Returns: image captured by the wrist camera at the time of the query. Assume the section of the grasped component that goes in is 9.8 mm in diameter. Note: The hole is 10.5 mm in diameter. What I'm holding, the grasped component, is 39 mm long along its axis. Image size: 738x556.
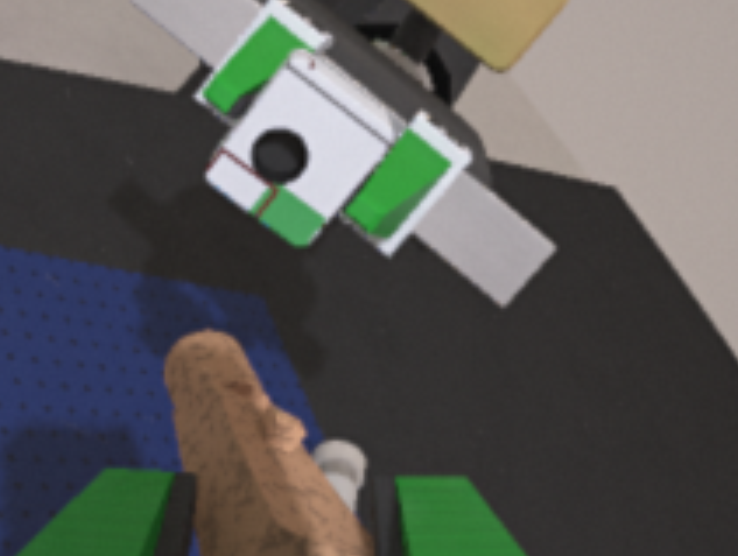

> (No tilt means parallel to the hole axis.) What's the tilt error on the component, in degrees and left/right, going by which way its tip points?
20° left

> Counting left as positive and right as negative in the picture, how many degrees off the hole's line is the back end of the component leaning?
-20°

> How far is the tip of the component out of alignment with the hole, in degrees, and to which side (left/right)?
20 degrees, left

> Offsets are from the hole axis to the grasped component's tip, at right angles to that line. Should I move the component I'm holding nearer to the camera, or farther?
I should move it nearer.

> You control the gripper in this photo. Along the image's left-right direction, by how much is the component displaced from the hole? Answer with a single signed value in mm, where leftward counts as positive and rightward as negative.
+3 mm
